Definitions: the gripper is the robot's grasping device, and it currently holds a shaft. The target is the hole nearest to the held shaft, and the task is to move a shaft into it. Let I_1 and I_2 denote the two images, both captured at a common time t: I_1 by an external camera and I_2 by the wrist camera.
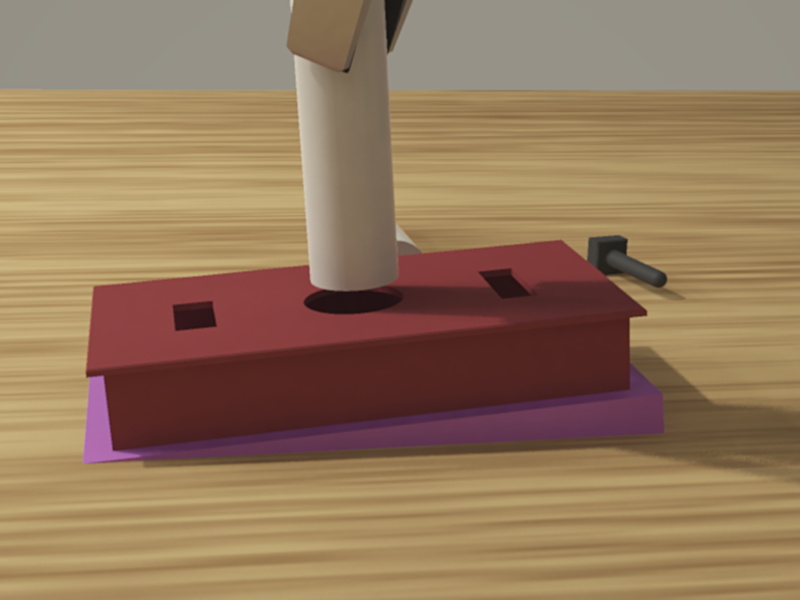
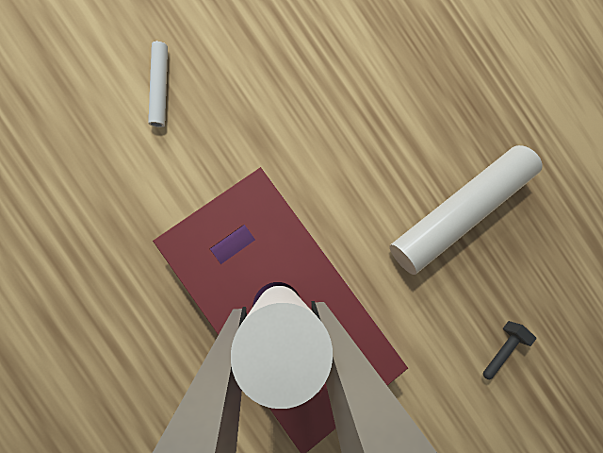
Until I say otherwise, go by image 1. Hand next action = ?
It's lined up and straight, so guide it straight in.
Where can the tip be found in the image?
(354, 277)
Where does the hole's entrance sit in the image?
(353, 298)
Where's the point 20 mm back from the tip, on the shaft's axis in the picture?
(349, 197)
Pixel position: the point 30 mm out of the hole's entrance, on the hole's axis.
(345, 178)
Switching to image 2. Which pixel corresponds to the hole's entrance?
(277, 306)
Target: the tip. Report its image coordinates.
(279, 308)
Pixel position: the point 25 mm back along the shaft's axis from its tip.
(279, 314)
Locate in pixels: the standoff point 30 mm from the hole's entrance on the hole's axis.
(277, 313)
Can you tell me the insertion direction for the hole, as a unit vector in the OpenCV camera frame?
[-0.07, 0.13, 0.99]
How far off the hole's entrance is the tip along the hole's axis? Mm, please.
5.2 mm
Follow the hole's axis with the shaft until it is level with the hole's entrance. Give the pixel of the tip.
(279, 307)
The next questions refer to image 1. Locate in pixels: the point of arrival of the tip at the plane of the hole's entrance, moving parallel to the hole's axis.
(355, 297)
